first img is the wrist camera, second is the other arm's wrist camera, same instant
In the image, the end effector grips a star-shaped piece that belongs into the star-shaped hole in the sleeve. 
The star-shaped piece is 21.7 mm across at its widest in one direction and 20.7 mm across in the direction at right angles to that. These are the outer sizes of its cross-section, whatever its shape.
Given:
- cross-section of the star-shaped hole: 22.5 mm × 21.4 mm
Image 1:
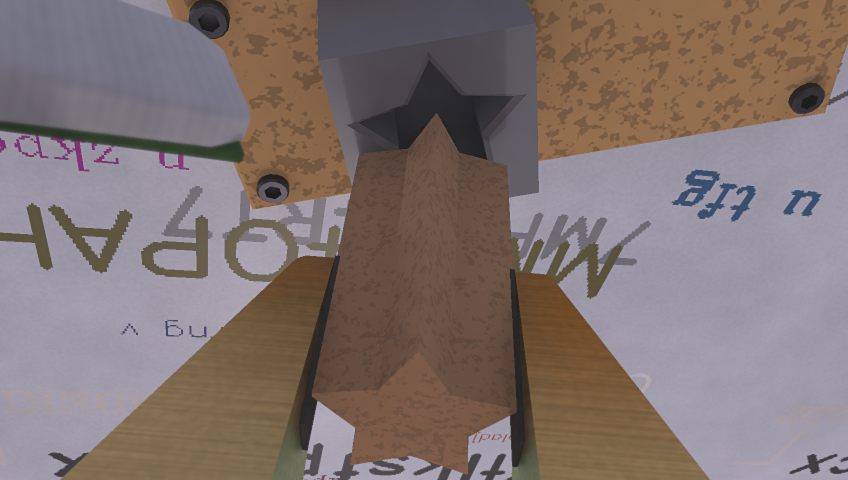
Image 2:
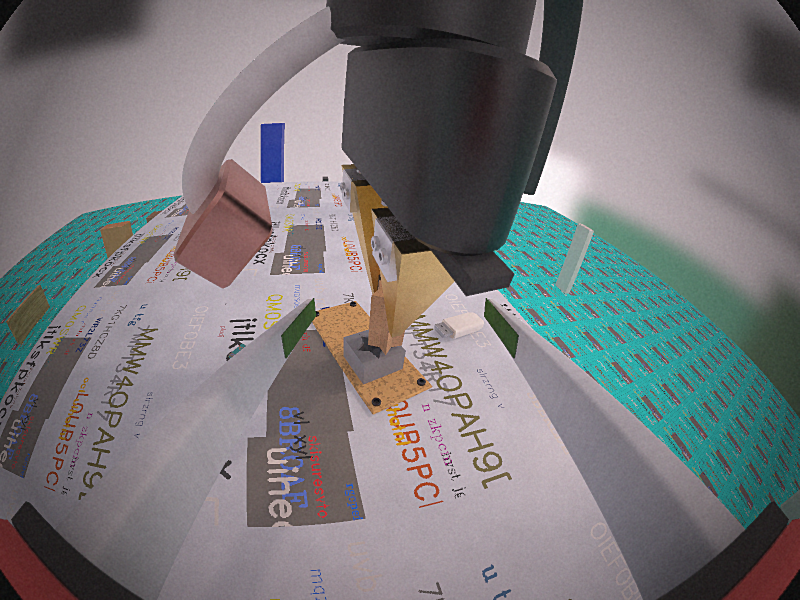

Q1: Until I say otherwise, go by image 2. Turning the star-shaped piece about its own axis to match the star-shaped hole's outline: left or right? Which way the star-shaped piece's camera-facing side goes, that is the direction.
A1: right
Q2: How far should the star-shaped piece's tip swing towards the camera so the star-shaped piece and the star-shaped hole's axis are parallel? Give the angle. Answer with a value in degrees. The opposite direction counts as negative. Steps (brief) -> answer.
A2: If it were straight, the star-shaped piece would be seen about 49° from end-on
It's seen about 38° from end-on
Its back end leans 49 - 38 = 11° closer to the camera, so its tip points farther from the camera
Answer: 11
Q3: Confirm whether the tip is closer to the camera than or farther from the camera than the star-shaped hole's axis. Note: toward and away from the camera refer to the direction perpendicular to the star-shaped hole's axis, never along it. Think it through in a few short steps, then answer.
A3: Image 2: tip at (384, 340), star-shaped hole at (374, 344)
Image 1: tip at (431, 178), star-shaped hole at (439, 133)
Let g be the gap along the axis, d the offset away from image 2's camera, and s the offset to the right in image 2
s ≈ 6.6 mm
In image 2 it looks 2.8 mm out along the axis: 0.74 g + 0.67 d - 0.02 s = 2.8
In image 1 it looks -2.5 mm across the axis (right is positive): 0.79 d - 0.61 s = -2.5
Solving: g = 2.2 mm, d = 1.9 mm
Answer: farther
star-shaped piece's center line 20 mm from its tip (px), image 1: (424, 270)
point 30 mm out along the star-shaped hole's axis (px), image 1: (470, 289)
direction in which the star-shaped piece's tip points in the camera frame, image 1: [0.05, -0.66, 0.75]
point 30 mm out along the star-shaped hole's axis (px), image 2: (377, 305)
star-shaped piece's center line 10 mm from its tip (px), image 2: (386, 330)
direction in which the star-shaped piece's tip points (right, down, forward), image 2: [-0.12, 0.72, 0.69]
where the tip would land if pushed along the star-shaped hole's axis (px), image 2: (384, 343)
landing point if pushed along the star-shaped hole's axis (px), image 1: (430, 169)
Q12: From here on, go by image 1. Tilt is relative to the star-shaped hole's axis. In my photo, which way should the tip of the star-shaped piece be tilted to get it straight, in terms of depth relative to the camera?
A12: Toward the camera
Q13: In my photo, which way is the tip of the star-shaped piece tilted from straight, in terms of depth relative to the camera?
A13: Away from the camera
